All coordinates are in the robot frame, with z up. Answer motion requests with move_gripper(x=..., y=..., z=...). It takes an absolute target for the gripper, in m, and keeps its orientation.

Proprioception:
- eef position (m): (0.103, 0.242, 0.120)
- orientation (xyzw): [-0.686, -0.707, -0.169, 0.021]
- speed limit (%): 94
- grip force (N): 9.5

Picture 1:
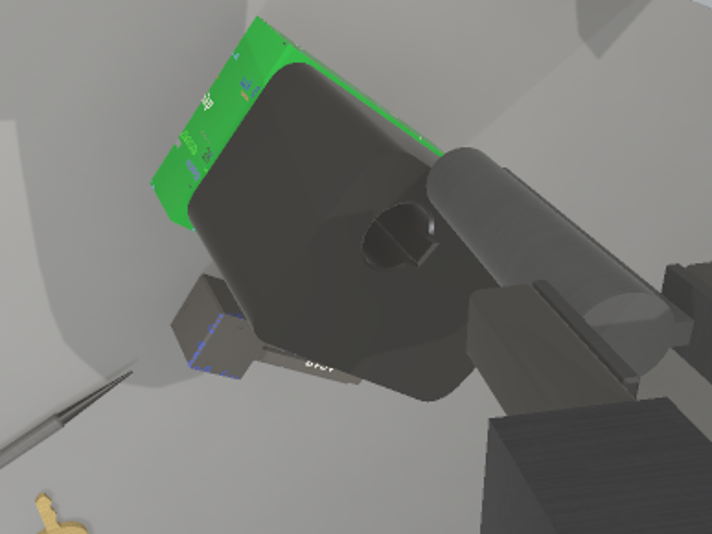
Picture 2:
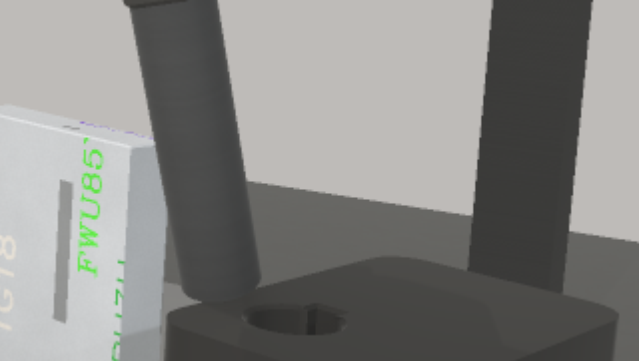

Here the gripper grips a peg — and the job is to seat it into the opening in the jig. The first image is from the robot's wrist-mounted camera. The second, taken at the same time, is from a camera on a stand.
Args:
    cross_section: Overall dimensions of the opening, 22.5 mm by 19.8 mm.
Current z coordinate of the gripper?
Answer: 0.120
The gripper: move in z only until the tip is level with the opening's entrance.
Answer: move_gripper(x=0.103, y=0.242, z=0.117)
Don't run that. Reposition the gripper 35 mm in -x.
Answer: move_gripper(x=0.068, y=0.242, z=0.120)
